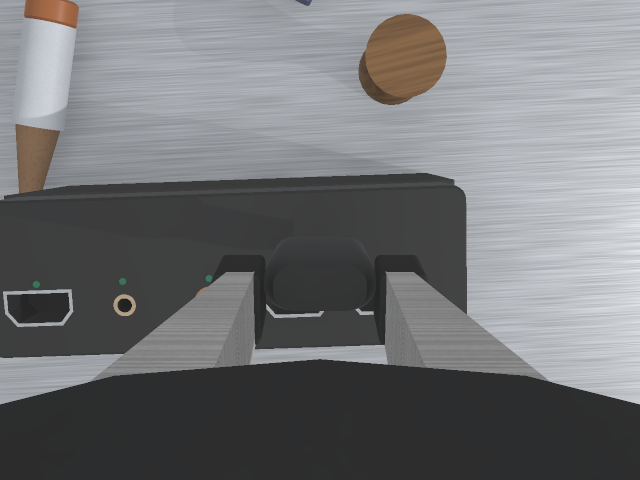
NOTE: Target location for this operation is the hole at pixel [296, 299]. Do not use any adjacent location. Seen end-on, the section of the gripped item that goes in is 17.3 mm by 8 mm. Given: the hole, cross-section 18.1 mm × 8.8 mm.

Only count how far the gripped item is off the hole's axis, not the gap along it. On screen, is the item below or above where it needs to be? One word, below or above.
above

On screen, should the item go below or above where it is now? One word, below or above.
below

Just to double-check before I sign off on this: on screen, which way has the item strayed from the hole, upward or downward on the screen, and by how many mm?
Upward, 15.8 mm

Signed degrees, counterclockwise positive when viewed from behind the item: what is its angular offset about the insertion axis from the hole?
-2.0

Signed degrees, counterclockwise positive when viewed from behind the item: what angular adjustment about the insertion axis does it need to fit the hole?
+2.0

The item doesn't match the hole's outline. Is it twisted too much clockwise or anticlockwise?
clockwise

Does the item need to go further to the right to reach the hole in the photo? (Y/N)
N

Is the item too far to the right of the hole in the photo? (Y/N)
Y
